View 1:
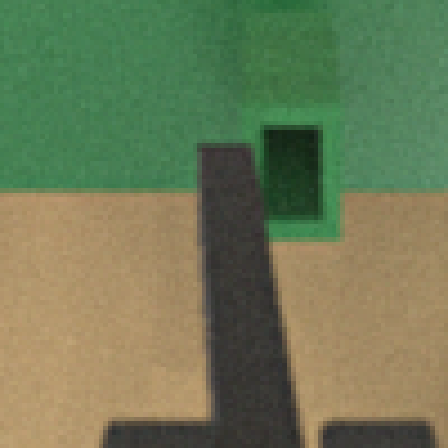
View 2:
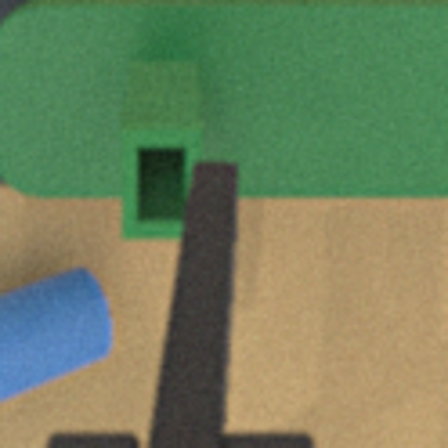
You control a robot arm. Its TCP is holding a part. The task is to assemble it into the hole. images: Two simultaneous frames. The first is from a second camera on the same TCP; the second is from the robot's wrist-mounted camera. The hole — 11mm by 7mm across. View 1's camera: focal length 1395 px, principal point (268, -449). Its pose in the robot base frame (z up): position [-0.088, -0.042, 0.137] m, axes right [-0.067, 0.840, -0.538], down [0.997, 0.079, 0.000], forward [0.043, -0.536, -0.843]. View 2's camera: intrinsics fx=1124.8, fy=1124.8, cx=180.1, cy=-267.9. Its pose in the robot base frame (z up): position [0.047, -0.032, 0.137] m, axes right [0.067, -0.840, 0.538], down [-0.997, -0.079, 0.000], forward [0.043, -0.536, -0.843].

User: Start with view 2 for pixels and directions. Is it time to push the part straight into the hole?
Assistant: Not yet. Swing the part's back end 5° to the right, pivoting on its tip. Shift the part 7.6 mm to the left. Then guide it straight in.
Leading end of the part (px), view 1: (225, 189)
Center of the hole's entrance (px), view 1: (292, 173)
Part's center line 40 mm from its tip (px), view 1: (248, 393)
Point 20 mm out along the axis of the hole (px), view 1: (296, 261)
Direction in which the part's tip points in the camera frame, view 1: [-0.08, 0.03, 1.00]
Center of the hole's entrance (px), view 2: (161, 184)
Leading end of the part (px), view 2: (215, 197)
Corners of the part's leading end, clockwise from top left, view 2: (193, 160), (238, 162), (237, 234), (193, 232)
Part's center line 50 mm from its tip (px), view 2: (190, 433)
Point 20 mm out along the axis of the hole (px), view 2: (158, 249)
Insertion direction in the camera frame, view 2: [0.00, 0.00, 1.00]
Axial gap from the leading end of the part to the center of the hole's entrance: 4.2 mm
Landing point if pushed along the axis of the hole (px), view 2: (214, 185)
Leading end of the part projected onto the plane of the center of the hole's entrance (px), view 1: (226, 172)
